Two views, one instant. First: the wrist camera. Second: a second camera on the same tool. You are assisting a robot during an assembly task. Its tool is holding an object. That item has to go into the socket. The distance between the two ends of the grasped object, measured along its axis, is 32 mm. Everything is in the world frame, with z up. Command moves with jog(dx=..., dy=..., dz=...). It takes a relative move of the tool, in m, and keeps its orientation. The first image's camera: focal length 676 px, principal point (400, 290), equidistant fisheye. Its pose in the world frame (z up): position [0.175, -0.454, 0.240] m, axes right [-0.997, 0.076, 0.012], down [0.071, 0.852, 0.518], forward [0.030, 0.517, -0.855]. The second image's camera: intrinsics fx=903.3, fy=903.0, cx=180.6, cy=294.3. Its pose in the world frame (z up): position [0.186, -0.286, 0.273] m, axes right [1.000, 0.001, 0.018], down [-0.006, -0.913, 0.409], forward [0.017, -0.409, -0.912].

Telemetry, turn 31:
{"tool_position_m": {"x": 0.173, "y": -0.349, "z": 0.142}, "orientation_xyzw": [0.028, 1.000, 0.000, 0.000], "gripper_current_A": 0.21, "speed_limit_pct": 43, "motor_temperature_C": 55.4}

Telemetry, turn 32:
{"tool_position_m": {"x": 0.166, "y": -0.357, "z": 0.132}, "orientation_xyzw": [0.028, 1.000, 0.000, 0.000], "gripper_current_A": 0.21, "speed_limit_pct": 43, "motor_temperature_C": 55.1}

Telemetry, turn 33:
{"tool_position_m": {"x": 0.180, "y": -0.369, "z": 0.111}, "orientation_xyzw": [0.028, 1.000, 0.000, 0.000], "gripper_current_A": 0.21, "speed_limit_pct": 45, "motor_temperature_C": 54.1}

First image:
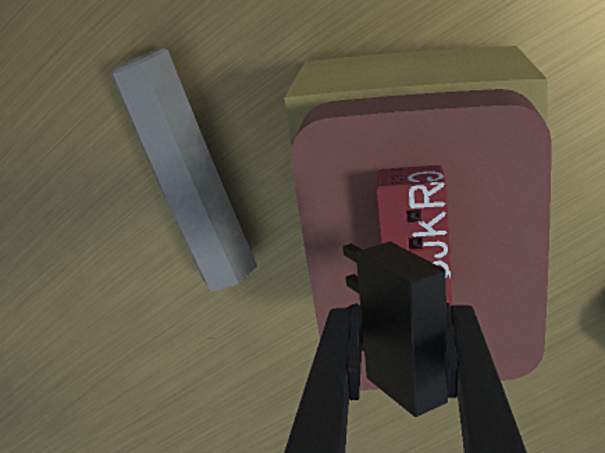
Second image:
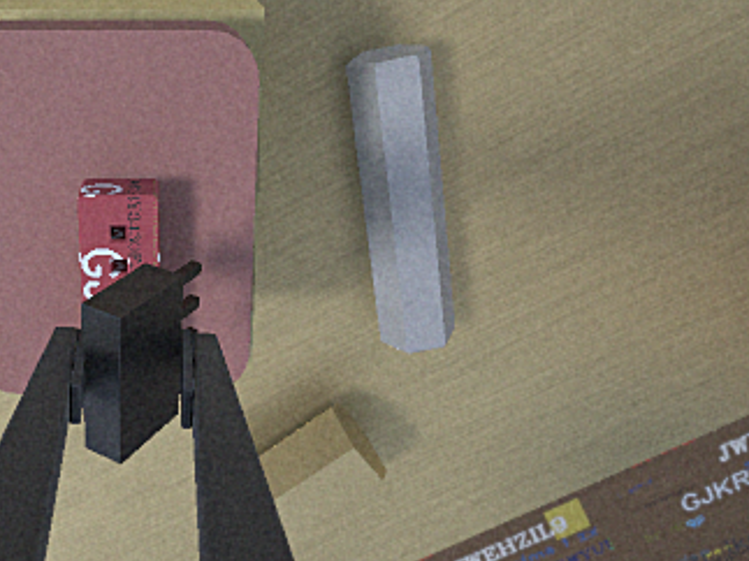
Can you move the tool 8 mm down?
jog(dx=0.000, dy=0.000, dz=-0.008)
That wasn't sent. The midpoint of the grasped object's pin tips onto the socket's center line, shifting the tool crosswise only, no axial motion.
jog(dx=-0.016, dy=0.000, dz=0.000)
